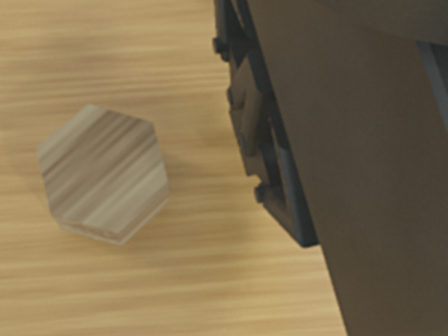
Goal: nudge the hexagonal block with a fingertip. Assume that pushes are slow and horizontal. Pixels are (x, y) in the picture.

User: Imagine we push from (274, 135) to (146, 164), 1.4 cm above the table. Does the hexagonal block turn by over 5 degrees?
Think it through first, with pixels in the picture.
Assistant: In the picture, it goes mostly left.
The center of mass is at (105, 177).
The push's line passes through the center of mass.
Pushing left, through the center of mass, slides it with almost no turn.
Answer: No
